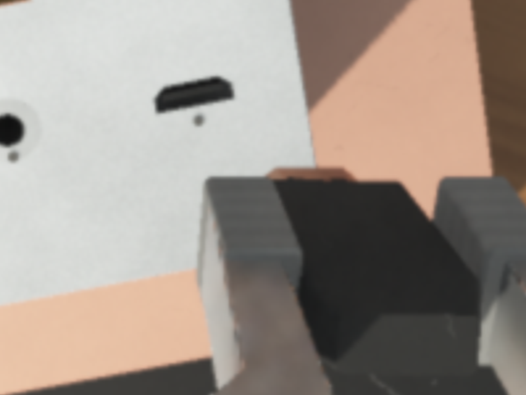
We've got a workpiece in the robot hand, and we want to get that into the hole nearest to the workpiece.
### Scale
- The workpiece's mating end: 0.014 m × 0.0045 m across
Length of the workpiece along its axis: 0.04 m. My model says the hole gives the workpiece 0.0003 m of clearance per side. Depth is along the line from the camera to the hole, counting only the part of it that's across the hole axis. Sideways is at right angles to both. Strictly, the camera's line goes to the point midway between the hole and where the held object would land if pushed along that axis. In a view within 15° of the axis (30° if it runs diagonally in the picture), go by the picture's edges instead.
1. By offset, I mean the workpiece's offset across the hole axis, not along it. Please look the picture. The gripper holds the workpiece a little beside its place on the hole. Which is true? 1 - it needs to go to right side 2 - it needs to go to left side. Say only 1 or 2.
2

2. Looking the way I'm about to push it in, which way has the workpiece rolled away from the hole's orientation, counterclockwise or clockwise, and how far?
Clockwise, 12°.

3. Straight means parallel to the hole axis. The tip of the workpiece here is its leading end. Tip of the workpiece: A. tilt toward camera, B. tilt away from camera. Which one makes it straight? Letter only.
A

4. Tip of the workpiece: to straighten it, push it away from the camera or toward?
Toward
